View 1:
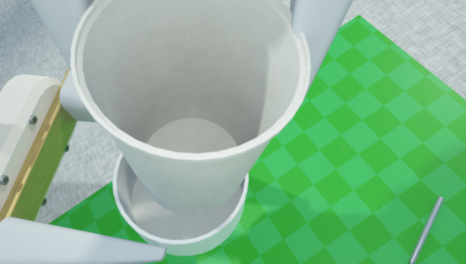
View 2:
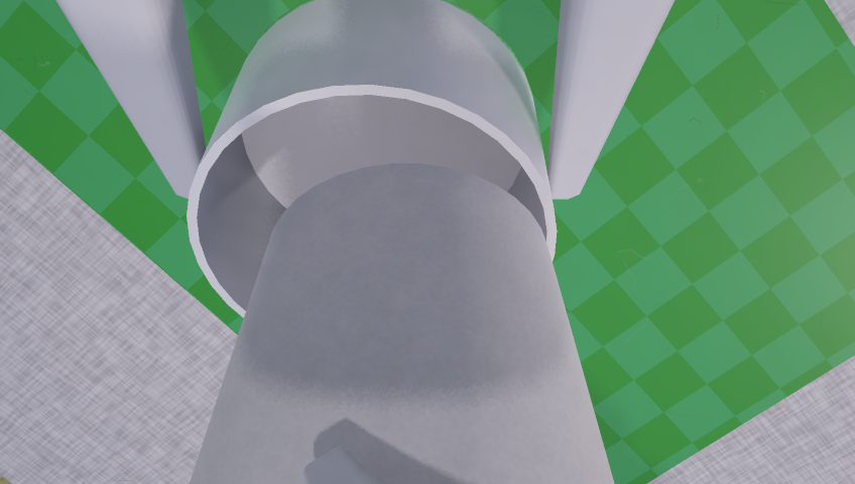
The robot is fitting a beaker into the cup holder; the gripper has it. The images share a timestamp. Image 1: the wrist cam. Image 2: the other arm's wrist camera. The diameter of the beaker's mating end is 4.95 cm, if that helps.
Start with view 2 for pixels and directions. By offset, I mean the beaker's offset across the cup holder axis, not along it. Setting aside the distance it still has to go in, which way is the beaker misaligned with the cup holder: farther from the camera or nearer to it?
Farther
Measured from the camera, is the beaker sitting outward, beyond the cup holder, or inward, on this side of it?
Outward
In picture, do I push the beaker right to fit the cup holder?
No
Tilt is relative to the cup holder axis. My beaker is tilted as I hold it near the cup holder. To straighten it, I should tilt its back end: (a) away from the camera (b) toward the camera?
b
